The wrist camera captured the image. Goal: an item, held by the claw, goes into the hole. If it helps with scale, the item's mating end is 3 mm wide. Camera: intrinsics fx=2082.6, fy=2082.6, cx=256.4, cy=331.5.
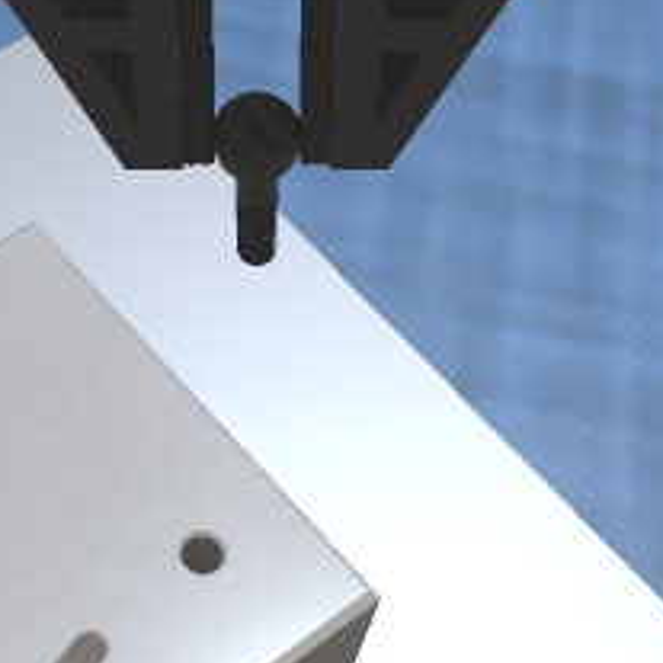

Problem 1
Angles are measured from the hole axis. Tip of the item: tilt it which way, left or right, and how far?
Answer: 5° to the left
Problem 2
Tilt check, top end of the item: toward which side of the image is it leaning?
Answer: Left
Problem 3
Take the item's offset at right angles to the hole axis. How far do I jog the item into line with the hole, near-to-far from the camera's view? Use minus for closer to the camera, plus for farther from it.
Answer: -4.0 mm
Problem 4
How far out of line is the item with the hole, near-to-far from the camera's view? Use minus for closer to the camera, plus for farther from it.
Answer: +4.0 mm
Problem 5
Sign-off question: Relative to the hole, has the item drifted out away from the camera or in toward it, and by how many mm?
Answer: Out away from the camera, 4.0 mm
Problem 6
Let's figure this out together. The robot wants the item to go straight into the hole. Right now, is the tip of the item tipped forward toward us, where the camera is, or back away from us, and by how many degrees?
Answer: Back away from us, 13 degrees.
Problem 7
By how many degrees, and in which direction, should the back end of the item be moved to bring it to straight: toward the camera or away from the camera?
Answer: 13°, away from the camera
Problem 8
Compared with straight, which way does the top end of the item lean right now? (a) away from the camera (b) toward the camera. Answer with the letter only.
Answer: b
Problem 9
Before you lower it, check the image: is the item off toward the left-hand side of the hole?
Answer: Yes
